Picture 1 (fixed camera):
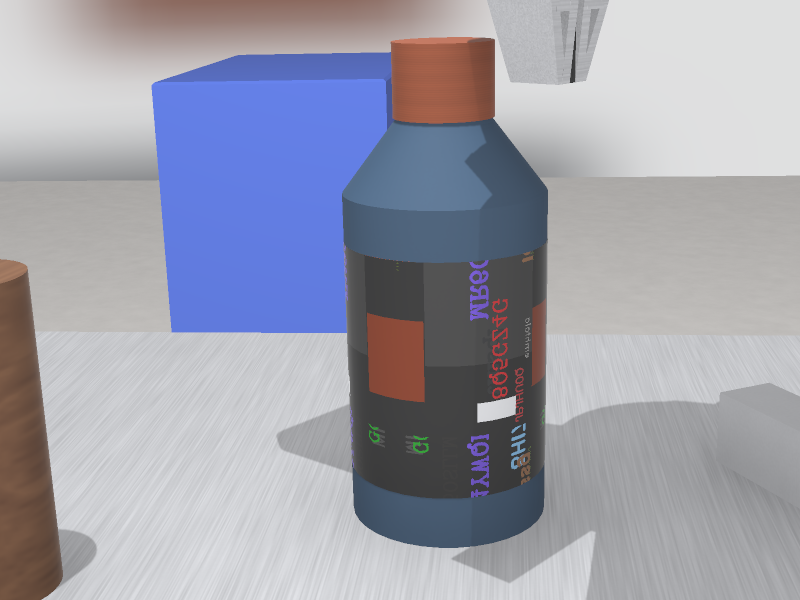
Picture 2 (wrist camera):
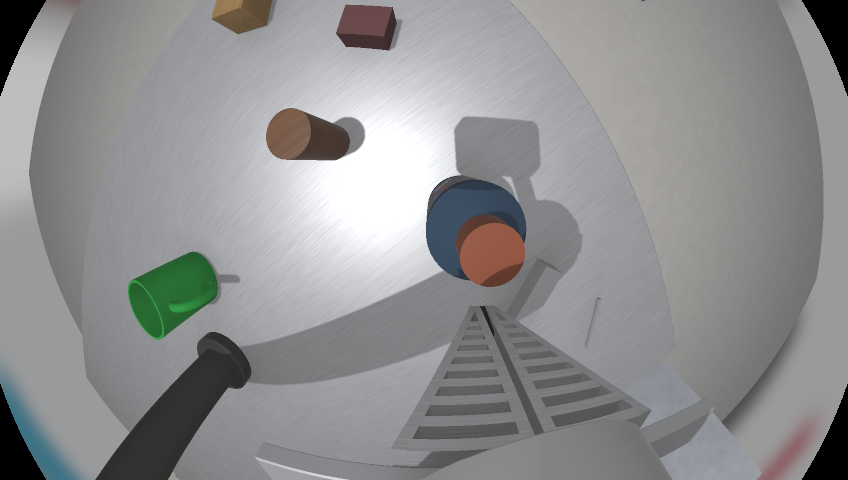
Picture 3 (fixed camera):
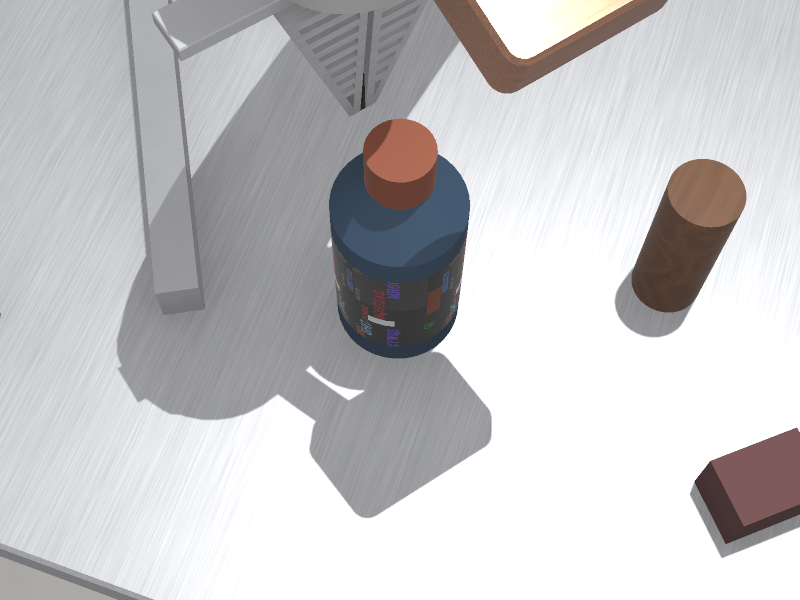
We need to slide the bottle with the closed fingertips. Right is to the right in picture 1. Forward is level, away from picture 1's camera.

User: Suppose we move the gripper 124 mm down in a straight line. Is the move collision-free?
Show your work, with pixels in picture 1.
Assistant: Path of the gripper's tip: [548, 81] to [542, 529]
Height above the table: 127 mm to 3 mm
After 31 mm, a finger hits the bottle at [520, 202].
Answer: No
